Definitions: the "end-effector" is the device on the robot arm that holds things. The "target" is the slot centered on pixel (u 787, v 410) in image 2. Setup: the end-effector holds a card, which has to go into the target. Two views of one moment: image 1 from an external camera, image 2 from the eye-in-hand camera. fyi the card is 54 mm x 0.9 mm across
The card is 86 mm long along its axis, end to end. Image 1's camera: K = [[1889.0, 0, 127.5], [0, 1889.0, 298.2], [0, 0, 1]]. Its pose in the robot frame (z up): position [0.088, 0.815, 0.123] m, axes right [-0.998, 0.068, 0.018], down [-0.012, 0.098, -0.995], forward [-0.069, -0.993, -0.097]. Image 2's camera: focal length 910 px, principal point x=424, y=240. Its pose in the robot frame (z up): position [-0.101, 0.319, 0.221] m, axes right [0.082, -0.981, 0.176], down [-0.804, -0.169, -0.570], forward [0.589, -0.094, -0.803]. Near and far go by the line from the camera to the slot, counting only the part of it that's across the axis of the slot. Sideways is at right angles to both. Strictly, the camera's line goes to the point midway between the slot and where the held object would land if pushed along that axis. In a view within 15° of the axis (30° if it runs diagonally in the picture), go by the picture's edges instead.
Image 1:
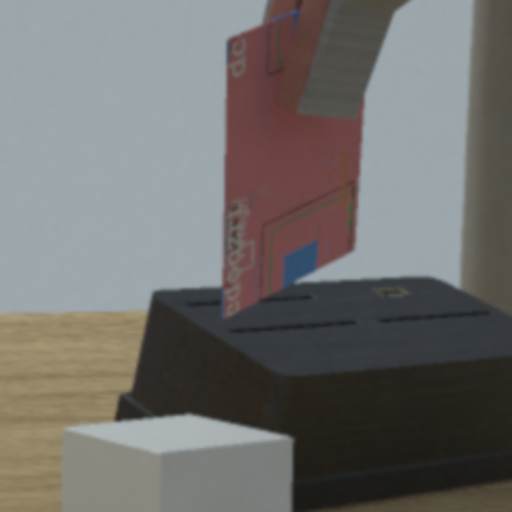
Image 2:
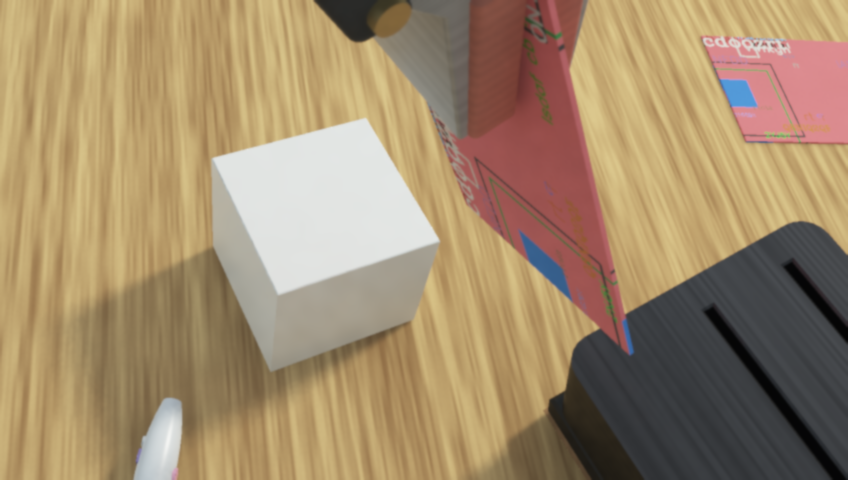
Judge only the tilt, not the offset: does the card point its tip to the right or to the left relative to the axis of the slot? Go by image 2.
Right

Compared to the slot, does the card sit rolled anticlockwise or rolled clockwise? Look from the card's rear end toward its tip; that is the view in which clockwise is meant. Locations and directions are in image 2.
Anticlockwise

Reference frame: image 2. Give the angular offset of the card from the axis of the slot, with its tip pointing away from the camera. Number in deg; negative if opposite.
-6

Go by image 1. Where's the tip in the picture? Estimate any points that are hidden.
x=290, y=283

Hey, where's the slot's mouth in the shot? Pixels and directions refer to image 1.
x=296, y=326

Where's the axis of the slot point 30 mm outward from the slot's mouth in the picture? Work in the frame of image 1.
x=317, y=238

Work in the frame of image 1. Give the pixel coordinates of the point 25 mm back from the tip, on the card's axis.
x=293, y=208

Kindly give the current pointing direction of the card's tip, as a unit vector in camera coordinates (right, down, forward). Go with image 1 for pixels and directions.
[0.01, 0.84, 0.54]

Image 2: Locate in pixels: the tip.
x=541, y=271

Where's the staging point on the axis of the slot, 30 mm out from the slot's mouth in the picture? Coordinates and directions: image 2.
x=832, y=363

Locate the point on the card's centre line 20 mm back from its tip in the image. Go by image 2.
x=520, y=206

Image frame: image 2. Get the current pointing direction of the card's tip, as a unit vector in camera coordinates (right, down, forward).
[0.29, 0.63, 0.72]

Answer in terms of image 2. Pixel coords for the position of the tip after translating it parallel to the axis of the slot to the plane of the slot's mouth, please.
x=537, y=328

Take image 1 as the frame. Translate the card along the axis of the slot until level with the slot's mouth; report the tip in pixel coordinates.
x=267, y=381
